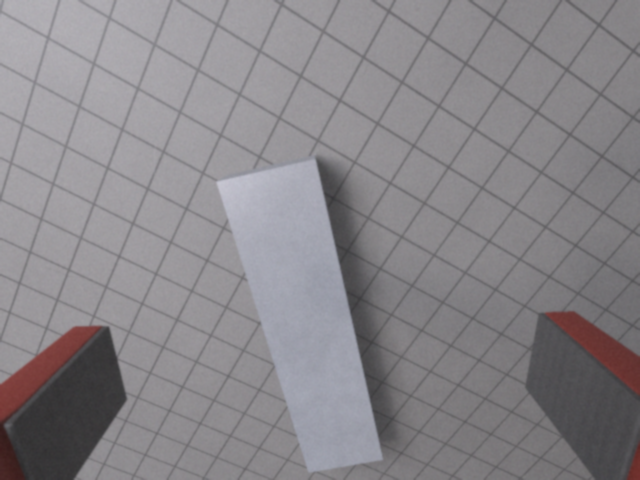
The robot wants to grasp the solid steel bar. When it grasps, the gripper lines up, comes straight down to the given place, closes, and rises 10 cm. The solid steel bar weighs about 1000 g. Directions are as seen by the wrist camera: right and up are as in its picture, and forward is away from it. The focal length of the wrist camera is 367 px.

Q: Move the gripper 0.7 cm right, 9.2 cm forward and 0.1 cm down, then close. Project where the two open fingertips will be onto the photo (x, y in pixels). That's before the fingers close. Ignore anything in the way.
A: (231, 304) and (441, 297)

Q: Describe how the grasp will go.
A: It's held firmly, and lifts cleanly.
